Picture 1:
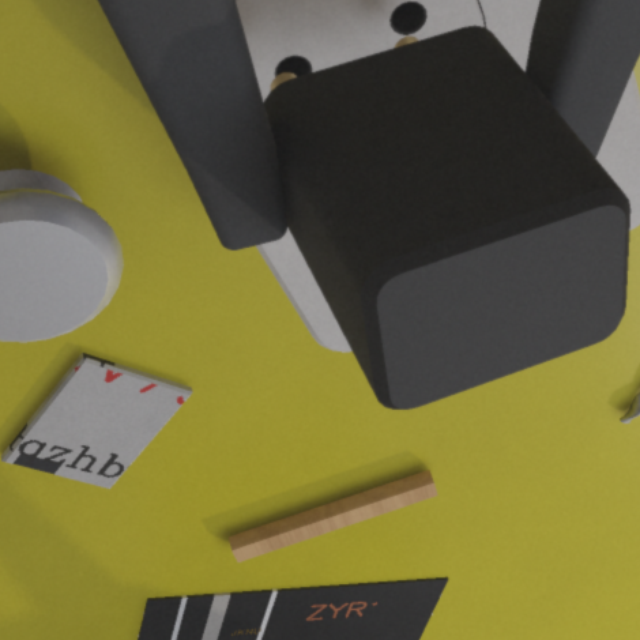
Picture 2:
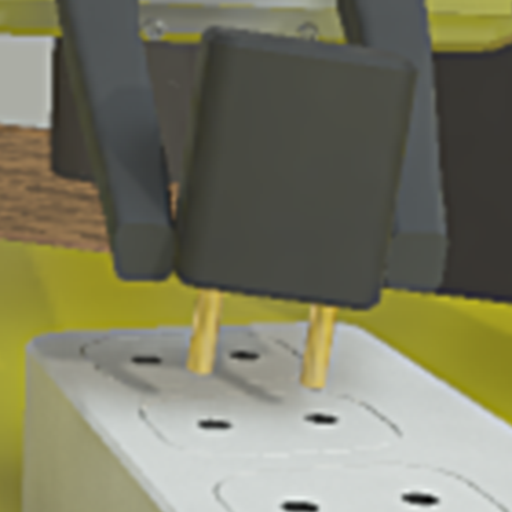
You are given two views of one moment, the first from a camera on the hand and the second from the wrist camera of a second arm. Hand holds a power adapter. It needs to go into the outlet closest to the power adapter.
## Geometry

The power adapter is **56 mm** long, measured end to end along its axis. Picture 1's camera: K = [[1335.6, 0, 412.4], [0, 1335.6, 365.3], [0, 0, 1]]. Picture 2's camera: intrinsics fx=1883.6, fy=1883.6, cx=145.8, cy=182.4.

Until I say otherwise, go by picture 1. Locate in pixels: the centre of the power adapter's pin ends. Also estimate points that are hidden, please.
(345, 65)
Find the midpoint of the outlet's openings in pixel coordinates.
(350, 45)
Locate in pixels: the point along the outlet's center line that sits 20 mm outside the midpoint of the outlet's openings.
(384, 124)
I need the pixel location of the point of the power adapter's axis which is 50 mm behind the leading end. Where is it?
(484, 277)
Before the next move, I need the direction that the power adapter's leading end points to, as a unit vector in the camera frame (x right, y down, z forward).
[-0.37, -0.66, 0.65]
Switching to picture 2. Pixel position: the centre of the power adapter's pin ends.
(255, 379)
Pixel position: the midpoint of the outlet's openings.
(268, 422)
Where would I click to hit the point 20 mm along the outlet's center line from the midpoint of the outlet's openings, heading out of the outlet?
(274, 304)
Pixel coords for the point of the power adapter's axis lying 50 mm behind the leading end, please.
(302, 81)
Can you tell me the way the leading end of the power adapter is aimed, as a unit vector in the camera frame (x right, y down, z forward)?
[-0.14, 0.98, 0.14]
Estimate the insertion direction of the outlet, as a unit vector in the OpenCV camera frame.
[-0.04, 0.98, 0.18]
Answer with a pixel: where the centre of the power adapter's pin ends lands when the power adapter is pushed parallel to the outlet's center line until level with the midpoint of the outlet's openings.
(253, 418)
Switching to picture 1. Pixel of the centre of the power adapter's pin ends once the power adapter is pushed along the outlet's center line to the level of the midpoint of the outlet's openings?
(334, 39)
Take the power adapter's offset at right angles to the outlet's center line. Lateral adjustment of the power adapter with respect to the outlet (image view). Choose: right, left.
Right
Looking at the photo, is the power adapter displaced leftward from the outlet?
Yes
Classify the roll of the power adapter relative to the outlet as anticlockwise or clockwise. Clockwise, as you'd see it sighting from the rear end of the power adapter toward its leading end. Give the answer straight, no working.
Clockwise
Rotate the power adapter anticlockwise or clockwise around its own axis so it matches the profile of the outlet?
Anticlockwise
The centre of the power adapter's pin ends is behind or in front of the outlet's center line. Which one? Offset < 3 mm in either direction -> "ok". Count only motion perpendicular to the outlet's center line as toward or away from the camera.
ok
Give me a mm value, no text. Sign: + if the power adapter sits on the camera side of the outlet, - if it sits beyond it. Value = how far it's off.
2.1
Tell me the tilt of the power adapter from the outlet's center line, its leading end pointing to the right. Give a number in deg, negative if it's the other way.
-6.5
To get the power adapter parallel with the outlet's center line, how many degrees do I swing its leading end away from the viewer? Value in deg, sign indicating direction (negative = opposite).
-0.4
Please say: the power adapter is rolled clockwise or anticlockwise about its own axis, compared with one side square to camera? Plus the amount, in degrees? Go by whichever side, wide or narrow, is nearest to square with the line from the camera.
Clockwise, 21.1°
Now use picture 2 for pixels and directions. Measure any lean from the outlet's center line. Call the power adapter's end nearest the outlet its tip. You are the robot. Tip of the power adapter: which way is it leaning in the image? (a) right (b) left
b
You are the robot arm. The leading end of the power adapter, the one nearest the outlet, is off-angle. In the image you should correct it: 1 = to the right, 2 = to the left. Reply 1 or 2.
1
